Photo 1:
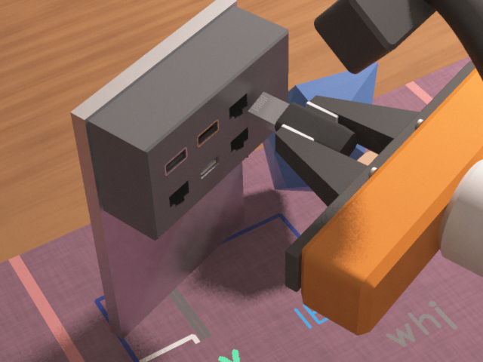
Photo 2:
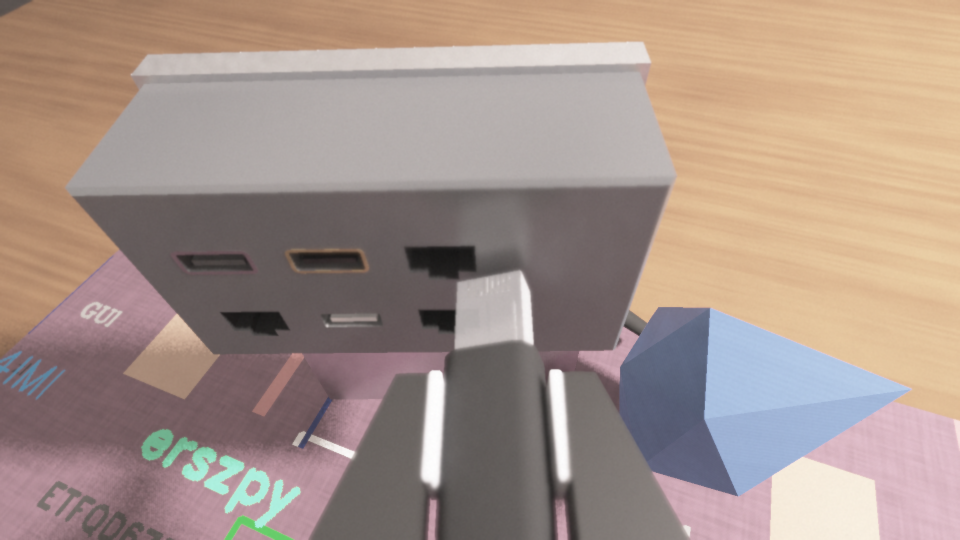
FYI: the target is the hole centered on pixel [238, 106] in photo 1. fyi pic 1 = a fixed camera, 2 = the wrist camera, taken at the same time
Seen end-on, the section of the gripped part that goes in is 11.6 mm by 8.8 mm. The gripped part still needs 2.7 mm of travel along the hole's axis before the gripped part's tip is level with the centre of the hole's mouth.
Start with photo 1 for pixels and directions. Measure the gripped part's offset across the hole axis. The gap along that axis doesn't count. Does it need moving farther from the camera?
No.
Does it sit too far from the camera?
Yes.
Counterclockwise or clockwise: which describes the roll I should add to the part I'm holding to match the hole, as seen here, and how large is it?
Clockwise, 16°.
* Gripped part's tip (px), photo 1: (256, 105)
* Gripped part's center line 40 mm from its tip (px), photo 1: (334, 143)
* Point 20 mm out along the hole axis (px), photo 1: (276, 125)
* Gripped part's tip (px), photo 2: (493, 286)
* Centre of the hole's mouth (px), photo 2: (441, 259)
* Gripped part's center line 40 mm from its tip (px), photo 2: (497, 529)
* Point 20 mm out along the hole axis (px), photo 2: (434, 359)
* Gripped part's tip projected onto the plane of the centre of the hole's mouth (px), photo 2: (493, 274)
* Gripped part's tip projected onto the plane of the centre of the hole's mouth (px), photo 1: (251, 103)
